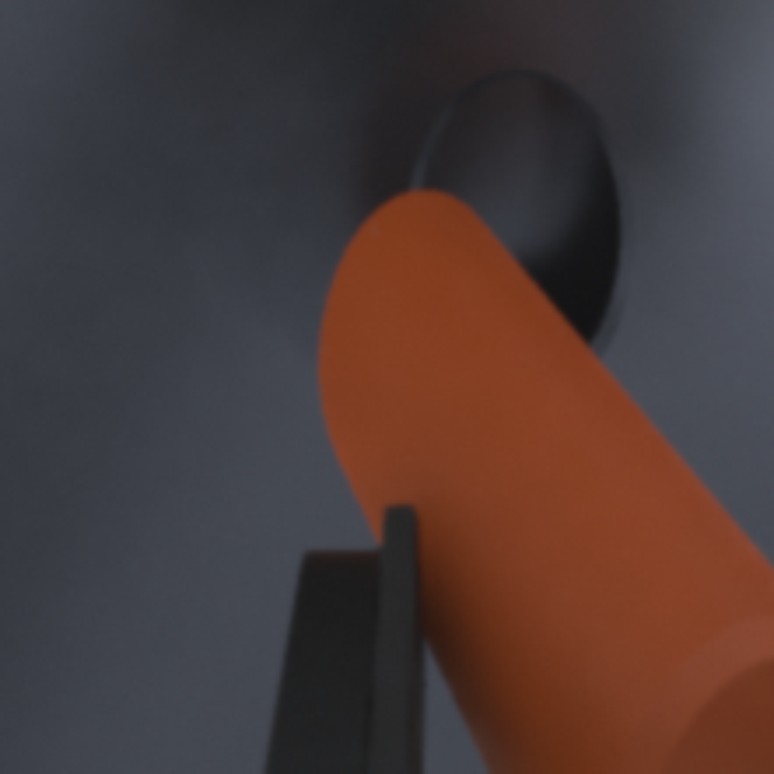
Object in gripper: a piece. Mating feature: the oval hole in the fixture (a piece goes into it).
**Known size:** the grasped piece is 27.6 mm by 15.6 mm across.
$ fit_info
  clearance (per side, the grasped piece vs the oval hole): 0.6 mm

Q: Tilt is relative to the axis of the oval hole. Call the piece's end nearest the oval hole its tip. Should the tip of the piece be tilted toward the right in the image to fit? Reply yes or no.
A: yes
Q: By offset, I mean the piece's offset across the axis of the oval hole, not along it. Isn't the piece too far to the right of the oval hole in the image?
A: No
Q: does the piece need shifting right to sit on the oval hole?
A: yes
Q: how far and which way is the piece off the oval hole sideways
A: 8 mm left
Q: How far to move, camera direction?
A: 3 mm toward the camera.
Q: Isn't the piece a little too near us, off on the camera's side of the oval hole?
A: No
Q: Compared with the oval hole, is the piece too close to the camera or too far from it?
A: Too far
